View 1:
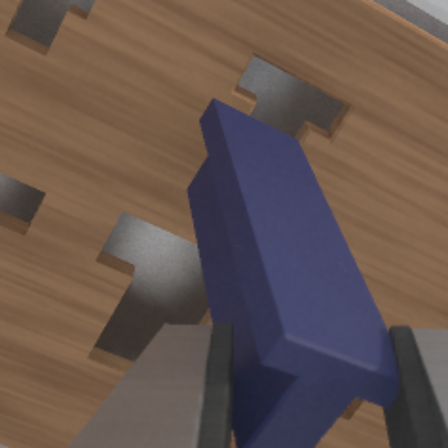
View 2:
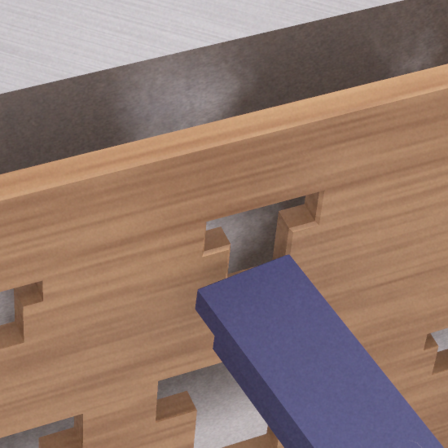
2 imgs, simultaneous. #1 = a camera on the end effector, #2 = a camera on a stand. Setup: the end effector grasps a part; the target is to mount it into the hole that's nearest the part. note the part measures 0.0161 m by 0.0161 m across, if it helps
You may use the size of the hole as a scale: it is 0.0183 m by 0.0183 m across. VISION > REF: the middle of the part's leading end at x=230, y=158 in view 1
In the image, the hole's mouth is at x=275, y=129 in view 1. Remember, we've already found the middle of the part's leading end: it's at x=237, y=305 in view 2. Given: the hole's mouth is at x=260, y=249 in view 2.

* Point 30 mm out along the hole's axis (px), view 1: x=292, y=213
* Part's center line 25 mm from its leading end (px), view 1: x=256, y=244
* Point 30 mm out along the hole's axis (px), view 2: x=346, y=400
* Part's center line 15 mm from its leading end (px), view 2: x=290, y=375
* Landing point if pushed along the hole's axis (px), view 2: x=227, y=286
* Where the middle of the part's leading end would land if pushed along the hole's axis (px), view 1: x=229, y=148

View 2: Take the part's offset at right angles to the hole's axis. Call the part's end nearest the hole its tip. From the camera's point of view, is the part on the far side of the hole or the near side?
The far side

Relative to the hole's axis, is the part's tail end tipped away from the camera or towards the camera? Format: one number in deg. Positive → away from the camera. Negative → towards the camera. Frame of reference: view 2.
4

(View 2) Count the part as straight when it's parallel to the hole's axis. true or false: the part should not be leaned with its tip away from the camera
false

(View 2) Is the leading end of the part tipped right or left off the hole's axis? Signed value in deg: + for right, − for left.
-7

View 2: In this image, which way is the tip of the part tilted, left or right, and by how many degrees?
Left, 7 degrees

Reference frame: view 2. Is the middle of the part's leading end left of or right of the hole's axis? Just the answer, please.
Left

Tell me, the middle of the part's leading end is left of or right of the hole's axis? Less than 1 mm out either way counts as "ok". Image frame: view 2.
Left

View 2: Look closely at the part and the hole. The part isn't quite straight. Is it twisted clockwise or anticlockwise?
clockwise

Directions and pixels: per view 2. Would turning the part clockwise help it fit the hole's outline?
No.
